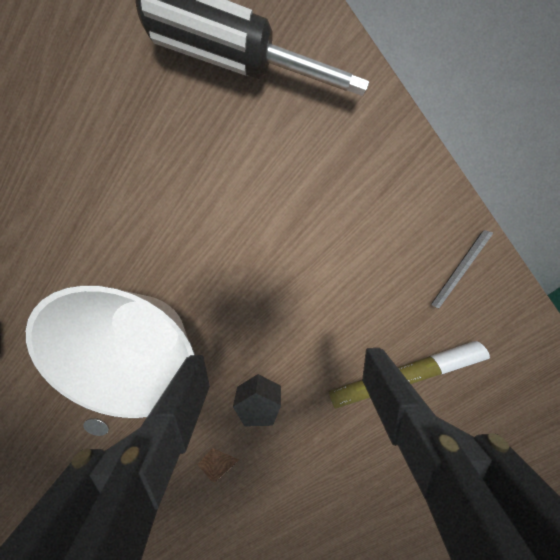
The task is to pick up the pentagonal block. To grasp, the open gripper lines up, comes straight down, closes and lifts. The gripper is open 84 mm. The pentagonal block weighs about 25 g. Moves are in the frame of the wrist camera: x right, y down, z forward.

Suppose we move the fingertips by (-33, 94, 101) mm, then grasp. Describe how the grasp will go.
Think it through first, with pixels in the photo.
Open fingertips: (208, 420) and (291, 417)
Their height above the table: 8 mm
Way in: clear.
The fingers overlap it by 14 mm from their tips.
They only catch its edge, so the first finger pushes it aside.
Answer: A finger catches its edge, and pushes it aside.

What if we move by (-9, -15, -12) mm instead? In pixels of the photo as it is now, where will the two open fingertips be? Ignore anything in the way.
(179, 350) and (354, 343)

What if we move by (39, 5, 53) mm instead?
(280, 348) and (387, 344)

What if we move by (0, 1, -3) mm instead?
(204, 375) and (366, 368)

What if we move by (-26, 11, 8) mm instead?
(167, 383) and (313, 378)
